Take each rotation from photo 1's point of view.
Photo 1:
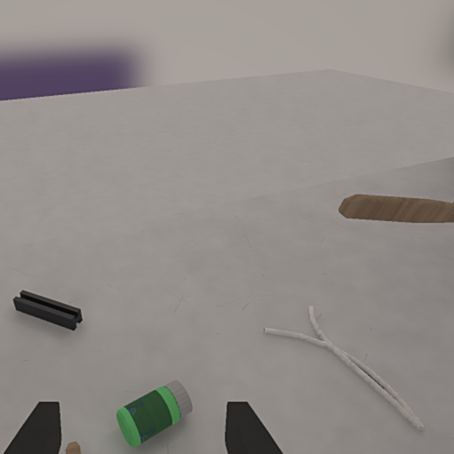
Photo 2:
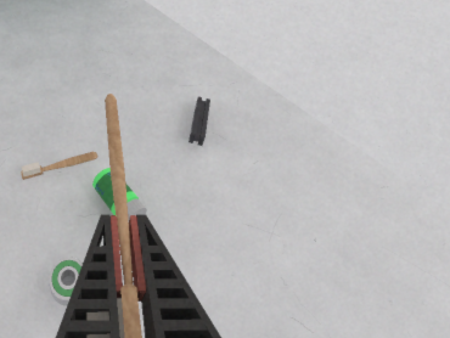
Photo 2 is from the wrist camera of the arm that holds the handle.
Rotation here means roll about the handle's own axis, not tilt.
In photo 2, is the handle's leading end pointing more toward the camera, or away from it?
away
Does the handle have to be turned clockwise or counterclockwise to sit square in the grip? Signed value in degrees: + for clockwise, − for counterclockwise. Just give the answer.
-7.9
